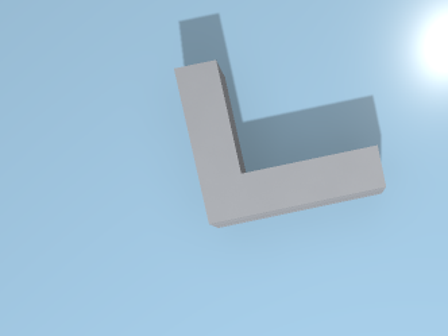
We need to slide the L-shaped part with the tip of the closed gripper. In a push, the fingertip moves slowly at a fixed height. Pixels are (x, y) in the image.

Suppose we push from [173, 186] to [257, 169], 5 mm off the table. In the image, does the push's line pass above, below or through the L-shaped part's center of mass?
Through it

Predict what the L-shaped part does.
It slides along with almost no turn.
